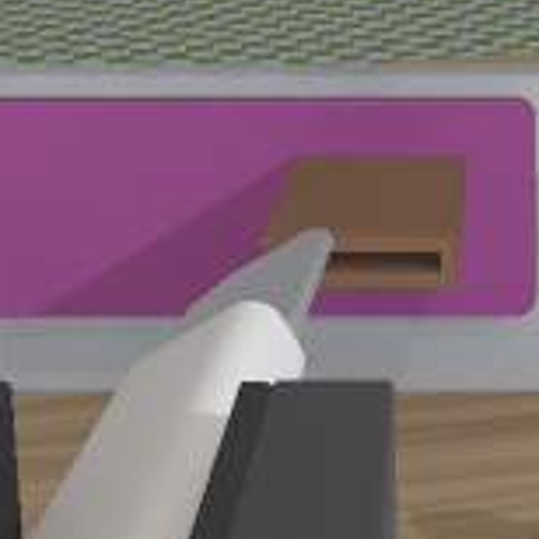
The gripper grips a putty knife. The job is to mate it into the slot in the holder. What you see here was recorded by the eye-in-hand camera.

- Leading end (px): (269, 255)
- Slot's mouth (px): (358, 262)
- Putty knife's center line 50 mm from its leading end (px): (203, 397)
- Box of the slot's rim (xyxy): [275, 252, 440, 273]
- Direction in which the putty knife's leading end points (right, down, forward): [0.00, -0.20, 0.98]
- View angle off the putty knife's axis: 17 degrees
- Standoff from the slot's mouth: 2.7 mm
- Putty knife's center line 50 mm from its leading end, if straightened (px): (204, 426)
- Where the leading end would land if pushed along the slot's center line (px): (272, 248)
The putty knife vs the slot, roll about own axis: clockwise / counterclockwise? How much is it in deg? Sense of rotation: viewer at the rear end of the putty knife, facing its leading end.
Counterclockwise, 31 degrees
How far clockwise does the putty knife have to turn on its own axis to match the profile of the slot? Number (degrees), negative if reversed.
31
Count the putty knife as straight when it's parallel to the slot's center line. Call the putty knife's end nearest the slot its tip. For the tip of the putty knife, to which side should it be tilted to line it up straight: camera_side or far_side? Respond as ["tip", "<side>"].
["tip", "camera_side"]
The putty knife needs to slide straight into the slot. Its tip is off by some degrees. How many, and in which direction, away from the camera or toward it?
3 degrees, away from the camera.
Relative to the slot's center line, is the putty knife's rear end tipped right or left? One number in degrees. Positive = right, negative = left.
-1
